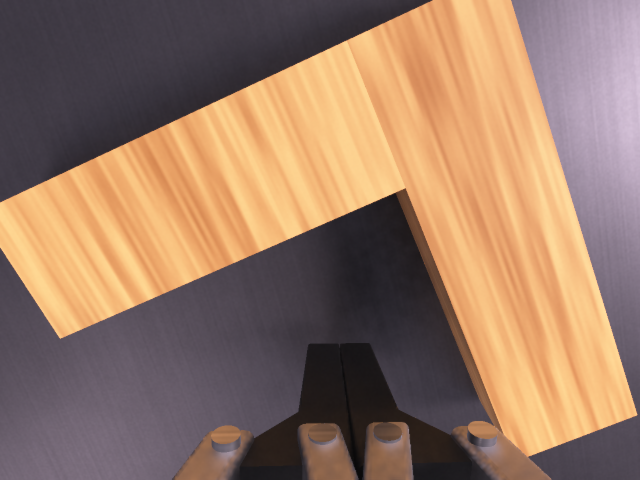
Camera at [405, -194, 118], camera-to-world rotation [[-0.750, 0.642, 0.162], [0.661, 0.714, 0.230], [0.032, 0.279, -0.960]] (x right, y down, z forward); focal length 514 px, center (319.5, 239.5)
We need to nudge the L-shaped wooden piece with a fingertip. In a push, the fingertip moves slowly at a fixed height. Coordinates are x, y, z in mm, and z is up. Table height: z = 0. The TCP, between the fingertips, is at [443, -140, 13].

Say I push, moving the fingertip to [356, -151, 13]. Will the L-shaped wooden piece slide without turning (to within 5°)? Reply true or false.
false

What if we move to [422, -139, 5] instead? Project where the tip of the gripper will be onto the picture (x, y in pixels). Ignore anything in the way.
[404, 319]
